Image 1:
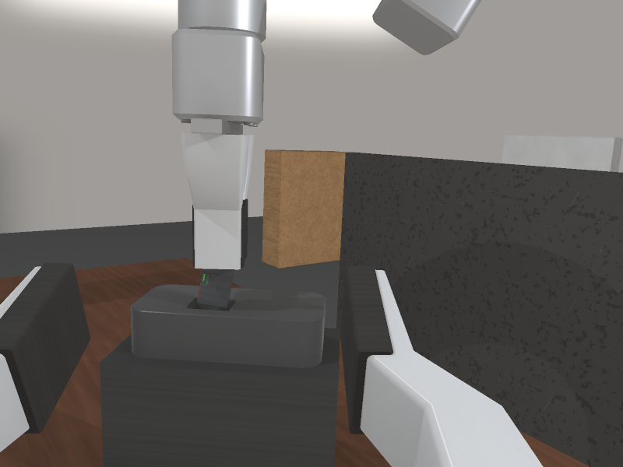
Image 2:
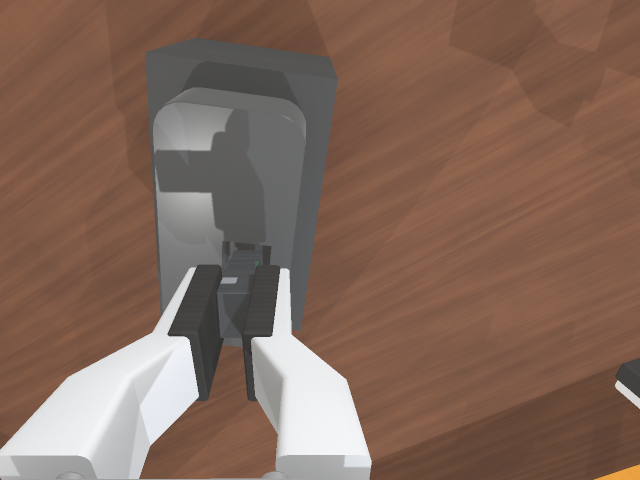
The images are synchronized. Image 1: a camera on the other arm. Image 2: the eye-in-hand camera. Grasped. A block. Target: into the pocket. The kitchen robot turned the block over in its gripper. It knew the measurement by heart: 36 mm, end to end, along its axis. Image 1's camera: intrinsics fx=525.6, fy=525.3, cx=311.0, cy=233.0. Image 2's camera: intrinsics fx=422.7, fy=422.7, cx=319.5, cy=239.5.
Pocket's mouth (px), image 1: (211,304)
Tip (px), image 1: (212,302)
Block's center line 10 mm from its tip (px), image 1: (216,284)
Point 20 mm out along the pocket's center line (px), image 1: (211,268)
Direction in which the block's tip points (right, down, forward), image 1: [-0.21, 0.96, 0.19]
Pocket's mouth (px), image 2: (245,269)
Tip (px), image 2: (249,269)
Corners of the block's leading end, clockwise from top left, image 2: (234,250), (262,250), (263,287), (236,287)
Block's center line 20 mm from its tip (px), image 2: (242,293)
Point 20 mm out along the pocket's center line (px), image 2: (237,301)
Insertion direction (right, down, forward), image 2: [-0.02, -0.49, 0.87]
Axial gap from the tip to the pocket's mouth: 1.5 mm
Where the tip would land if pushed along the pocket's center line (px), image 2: (249,267)
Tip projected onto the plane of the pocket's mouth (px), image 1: (212,305)
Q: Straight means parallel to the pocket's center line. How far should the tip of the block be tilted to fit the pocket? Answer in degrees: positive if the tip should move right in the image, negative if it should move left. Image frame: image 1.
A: +9°
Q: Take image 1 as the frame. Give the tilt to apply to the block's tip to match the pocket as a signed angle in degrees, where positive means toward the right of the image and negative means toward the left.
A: +9°
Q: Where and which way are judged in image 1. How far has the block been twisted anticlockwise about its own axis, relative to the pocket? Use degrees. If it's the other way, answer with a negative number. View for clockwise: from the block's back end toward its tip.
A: 6
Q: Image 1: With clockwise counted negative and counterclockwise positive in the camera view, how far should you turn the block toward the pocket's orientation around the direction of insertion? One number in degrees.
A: -6°
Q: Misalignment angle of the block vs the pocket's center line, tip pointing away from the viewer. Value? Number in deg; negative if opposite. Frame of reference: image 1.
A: 3
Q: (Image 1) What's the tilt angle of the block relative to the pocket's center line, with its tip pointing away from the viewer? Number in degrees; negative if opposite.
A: 3
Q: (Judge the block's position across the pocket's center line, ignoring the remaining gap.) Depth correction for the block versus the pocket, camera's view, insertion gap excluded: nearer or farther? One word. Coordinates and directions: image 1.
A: farther
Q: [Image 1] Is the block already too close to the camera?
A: Yes
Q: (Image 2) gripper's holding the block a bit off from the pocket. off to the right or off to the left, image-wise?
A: to the right
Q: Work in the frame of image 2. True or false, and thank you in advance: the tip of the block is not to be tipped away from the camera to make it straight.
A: True
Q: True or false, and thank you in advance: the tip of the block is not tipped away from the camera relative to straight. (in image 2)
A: False
